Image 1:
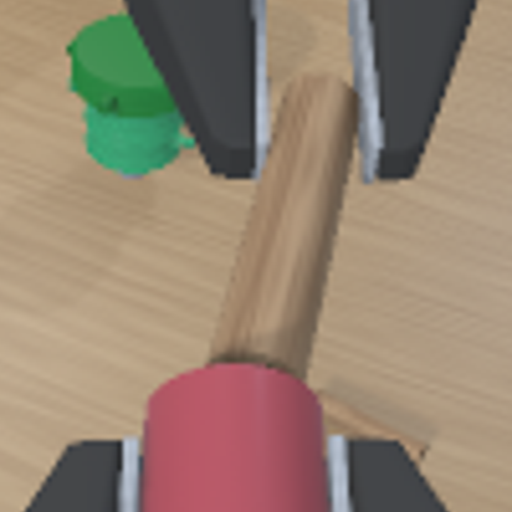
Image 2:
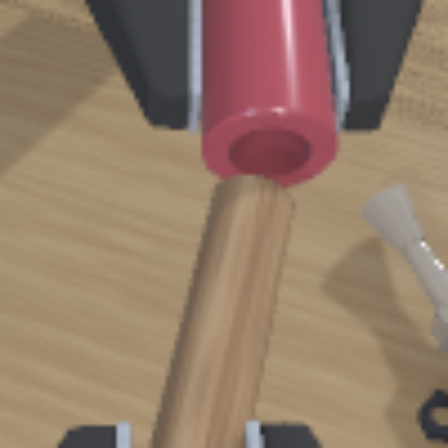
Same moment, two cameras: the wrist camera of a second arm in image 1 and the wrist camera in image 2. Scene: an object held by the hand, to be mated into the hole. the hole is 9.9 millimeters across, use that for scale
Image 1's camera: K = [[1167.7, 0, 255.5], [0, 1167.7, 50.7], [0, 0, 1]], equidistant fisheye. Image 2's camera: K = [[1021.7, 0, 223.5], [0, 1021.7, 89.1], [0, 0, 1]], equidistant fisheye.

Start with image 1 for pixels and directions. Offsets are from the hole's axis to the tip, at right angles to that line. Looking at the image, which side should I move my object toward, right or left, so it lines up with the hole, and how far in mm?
Left, 1.8 mm
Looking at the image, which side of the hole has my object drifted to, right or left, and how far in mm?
Right, 1.8 mm
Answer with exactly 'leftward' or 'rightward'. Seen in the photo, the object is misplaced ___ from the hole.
rightward
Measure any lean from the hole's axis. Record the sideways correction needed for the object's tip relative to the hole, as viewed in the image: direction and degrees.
Right, 13°
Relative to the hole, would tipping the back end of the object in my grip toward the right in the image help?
No
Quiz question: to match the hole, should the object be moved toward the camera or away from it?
Toward it
